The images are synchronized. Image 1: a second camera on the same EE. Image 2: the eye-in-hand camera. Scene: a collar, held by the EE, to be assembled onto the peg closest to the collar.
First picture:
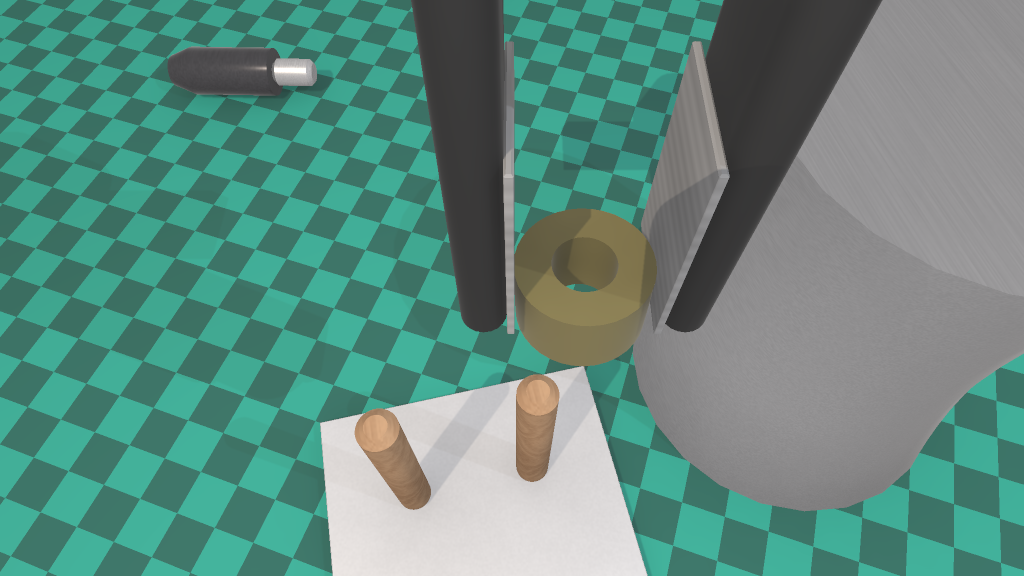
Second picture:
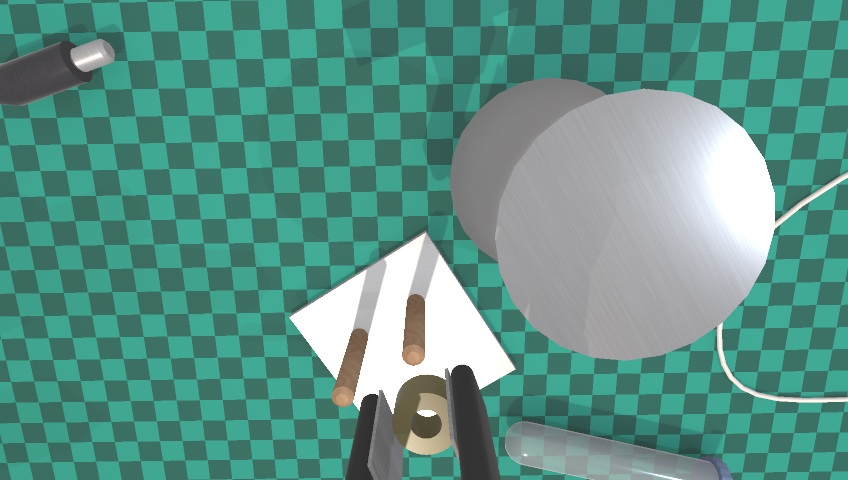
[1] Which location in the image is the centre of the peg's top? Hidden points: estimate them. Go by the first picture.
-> (538, 390)
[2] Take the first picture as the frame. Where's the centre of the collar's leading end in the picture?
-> (579, 309)
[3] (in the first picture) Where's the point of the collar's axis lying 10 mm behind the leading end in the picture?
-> (584, 269)
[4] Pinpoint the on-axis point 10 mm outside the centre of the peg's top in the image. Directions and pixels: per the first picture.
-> (539, 369)
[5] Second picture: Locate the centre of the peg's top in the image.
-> (413, 357)
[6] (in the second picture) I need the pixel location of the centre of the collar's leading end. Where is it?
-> (427, 403)
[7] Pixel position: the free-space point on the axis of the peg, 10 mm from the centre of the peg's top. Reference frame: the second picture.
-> (412, 371)
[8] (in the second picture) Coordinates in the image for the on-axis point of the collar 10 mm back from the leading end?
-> (426, 421)
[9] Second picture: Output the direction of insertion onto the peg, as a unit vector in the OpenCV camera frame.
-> [0.00, -0.25, 0.97]
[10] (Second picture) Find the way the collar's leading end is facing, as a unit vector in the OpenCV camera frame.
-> [0.04, -0.21, 0.98]
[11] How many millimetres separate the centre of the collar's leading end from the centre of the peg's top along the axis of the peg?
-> 31.9 mm
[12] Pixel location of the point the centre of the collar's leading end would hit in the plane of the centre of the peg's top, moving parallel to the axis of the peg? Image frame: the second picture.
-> (426, 352)
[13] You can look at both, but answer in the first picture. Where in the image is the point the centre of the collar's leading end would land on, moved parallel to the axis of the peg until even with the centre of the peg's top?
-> (565, 390)
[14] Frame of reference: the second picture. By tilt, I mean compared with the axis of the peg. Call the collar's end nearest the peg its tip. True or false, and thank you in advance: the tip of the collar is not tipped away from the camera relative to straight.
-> False
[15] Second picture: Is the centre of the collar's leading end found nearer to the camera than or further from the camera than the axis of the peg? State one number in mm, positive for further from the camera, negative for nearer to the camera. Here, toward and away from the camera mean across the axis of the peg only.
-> -1.9
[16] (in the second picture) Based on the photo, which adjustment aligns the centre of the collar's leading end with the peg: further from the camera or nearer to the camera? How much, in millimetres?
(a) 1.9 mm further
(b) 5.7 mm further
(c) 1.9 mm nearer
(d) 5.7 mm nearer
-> a
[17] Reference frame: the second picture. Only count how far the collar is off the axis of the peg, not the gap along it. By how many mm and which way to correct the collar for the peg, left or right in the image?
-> 4.6 mm left
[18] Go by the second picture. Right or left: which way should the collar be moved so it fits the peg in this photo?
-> left
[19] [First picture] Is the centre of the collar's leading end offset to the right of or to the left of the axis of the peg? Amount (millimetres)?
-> 4.9 mm right
